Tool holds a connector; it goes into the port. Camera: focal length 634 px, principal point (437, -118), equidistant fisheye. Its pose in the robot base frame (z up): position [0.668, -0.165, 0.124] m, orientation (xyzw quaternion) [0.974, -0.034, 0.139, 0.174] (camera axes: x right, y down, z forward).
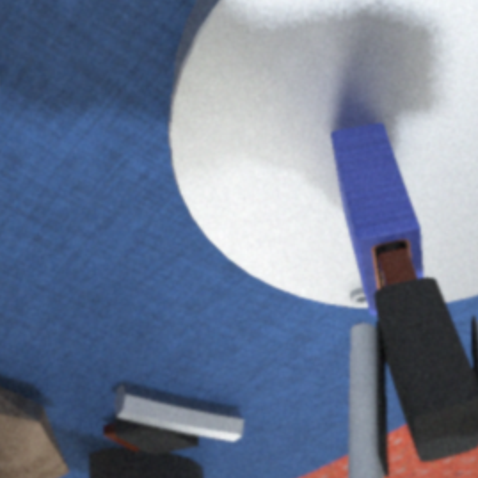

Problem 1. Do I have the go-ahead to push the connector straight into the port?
Yes. It's lined up and straight, so slide it straight in.

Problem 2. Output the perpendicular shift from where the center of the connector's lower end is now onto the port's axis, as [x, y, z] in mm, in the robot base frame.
[0.0, 0.0, 0.0]

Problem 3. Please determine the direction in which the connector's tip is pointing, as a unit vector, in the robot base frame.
[-0.01, 0.01, -1.00]

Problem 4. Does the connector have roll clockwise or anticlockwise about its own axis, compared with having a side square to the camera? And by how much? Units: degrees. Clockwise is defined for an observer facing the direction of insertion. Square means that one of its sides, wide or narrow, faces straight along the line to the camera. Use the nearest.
clockwise, 6 deg

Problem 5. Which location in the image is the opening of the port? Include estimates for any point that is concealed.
(394, 275)

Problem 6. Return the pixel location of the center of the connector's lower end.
(396, 281)

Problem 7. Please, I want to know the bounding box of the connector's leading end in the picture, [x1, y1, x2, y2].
[377, 246, 412, 311]

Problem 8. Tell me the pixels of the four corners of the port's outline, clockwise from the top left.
(373, 246), (406, 239), (412, 301), (383, 307)

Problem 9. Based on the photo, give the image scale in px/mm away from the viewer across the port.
2.7

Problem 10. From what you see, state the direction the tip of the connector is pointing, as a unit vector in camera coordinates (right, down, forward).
[-0.29, -0.33, 0.90]

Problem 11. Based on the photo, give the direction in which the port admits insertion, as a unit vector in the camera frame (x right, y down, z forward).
[-0.28, -0.33, 0.90]

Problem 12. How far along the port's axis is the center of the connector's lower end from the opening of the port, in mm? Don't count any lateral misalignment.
2 mm

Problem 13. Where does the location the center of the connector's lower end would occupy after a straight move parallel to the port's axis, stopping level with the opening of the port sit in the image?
(394, 275)

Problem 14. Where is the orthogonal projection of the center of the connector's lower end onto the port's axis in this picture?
(396, 281)
